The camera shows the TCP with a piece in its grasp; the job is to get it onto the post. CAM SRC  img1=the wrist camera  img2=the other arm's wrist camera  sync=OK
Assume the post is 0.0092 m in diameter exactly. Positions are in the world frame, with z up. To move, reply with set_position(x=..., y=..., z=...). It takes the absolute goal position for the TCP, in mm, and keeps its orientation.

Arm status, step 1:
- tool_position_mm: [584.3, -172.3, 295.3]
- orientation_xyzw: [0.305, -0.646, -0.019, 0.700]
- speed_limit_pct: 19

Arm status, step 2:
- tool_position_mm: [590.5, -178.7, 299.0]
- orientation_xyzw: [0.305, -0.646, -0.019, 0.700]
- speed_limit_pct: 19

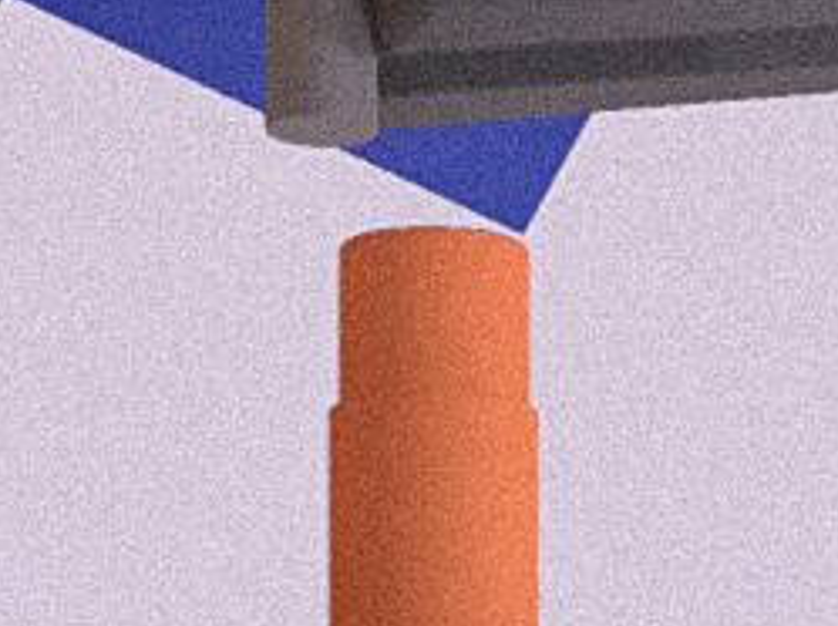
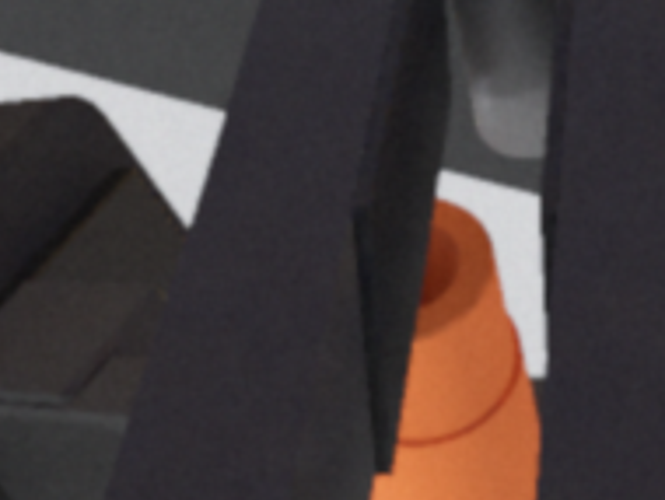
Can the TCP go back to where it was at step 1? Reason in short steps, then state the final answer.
Now at [590.5, -178.7, 299.0]
Move by [-6.2, 6.4, -3.7]
x: 590.5 - 6.2 = 584.3
y: -178.7 + 6.4 = -172.3
z: 299.0 - 3.7 = 295.3
Final answer: set_position(x=584.3, y=-172.3, z=295.3)
